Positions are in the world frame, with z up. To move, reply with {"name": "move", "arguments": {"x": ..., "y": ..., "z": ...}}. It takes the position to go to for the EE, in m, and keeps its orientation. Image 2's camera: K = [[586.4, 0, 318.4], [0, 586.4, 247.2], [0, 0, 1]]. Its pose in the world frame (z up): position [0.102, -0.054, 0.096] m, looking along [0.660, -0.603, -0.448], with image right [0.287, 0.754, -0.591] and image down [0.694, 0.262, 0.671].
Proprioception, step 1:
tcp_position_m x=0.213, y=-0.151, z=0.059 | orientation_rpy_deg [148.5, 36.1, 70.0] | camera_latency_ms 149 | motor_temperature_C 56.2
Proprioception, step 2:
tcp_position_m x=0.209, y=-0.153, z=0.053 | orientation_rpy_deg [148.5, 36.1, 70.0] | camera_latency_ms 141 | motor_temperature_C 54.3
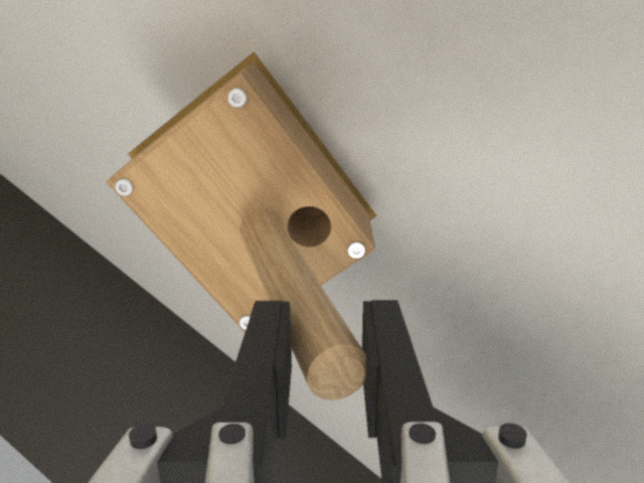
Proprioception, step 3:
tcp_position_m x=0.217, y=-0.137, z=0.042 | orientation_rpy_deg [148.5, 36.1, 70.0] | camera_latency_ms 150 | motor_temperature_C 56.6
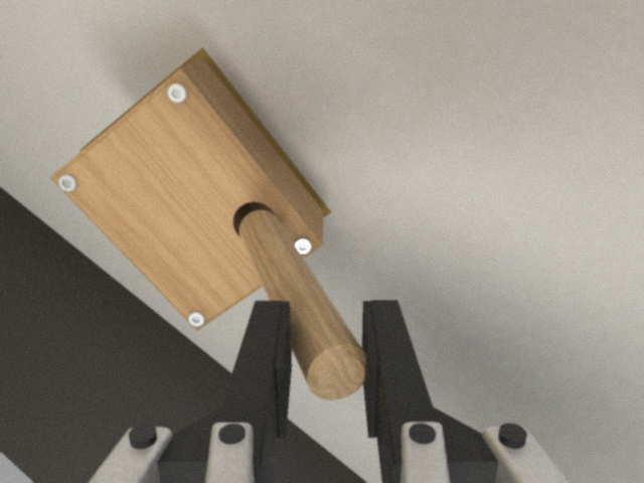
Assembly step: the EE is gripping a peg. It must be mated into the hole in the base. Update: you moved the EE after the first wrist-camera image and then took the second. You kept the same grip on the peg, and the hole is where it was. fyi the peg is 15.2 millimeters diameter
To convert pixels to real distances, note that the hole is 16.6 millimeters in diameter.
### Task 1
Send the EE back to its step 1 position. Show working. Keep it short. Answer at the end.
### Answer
Now at x=0.217, y=-0.137, z=0.042
Move by x=-0.004, y=-0.014, z=0.017
x: 0.217 - 0.004 = 0.213
y: -0.137 - 0.014 = -0.151
z: 0.042 + 0.017 = 0.059
Answer: {"name": "move", "arguments": {"x": 0.213, "y": -0.151, "z": 0.059}}
